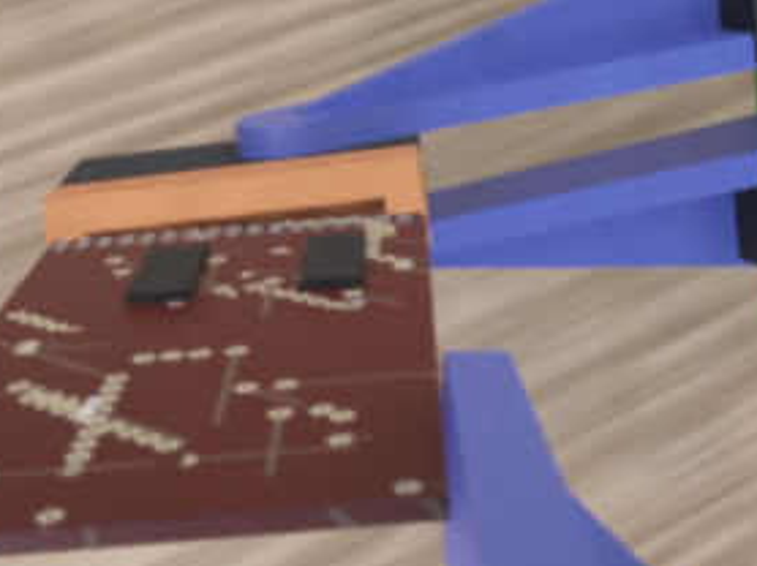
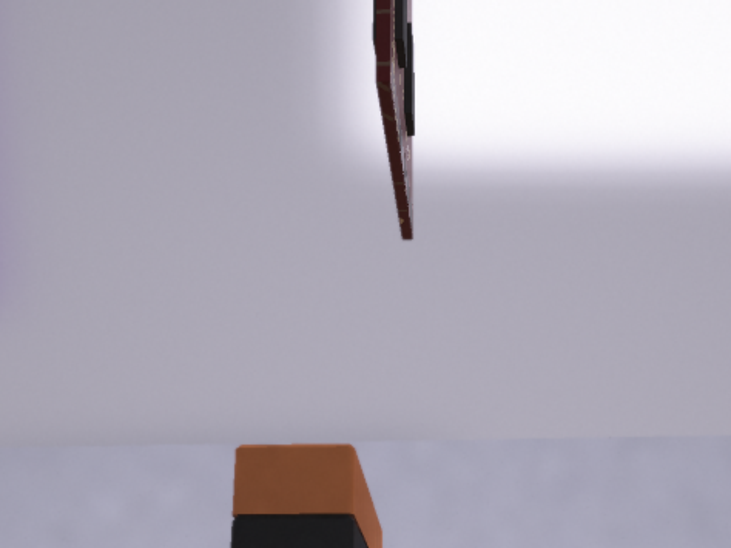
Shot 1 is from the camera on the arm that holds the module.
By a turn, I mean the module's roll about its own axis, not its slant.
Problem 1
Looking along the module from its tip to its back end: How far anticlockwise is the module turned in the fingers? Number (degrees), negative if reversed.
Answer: -5

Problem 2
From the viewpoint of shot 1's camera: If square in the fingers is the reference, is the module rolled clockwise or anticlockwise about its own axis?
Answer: anticlockwise

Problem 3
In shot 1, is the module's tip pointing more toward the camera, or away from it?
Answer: away

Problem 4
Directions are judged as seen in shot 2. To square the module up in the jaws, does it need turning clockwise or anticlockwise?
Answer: anticlockwise

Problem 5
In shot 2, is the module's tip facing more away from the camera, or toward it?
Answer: toward
